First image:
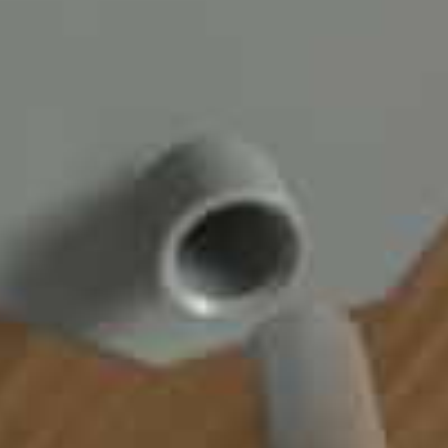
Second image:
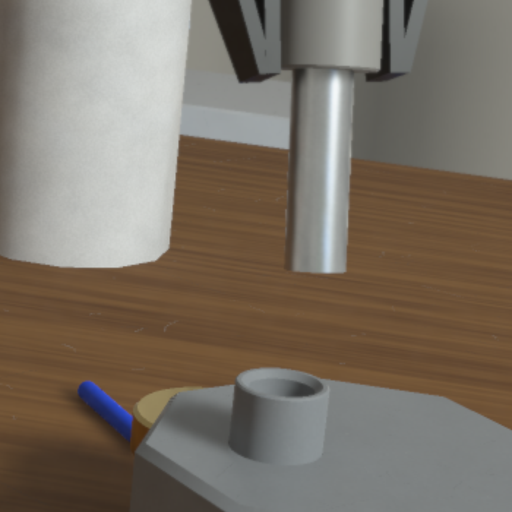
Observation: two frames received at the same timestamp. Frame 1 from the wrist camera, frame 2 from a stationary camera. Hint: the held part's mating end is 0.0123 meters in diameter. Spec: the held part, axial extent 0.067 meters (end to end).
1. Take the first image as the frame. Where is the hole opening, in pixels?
(232,260)
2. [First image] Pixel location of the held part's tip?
(304,351)
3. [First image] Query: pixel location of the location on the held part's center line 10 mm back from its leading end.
(314,411)
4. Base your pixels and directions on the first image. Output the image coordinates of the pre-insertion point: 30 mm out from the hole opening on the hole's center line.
(307,417)
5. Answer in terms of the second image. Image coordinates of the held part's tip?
(314,270)
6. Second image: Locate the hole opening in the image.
(282,382)
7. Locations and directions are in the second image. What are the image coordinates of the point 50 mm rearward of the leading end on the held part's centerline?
(325,15)
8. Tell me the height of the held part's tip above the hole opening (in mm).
23.9 mm
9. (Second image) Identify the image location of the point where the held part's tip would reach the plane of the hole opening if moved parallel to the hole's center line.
(301,384)
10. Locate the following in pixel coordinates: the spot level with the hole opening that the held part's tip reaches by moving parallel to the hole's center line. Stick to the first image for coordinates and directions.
(244,233)
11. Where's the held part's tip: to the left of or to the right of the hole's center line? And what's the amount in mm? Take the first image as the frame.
Right, 2.7 mm
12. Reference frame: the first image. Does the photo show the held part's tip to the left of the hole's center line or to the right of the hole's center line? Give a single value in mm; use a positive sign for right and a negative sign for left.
2.7
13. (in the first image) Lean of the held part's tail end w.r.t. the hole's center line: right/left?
Left
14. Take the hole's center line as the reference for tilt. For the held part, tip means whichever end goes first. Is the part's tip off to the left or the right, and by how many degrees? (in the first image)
The right, 10°
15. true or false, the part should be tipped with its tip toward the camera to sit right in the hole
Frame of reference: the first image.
true
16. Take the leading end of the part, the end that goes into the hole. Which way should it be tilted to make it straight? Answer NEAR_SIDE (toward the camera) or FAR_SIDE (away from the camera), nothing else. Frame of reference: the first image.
NEAR_SIDE
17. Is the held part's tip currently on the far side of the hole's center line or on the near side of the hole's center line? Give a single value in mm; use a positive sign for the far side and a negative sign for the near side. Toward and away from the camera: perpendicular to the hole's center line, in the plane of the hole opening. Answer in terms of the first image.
-2.8
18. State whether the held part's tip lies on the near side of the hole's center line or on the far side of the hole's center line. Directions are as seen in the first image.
Near side
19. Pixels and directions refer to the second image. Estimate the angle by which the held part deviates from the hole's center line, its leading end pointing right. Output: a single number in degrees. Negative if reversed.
4
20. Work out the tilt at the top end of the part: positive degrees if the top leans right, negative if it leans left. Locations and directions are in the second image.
-4°
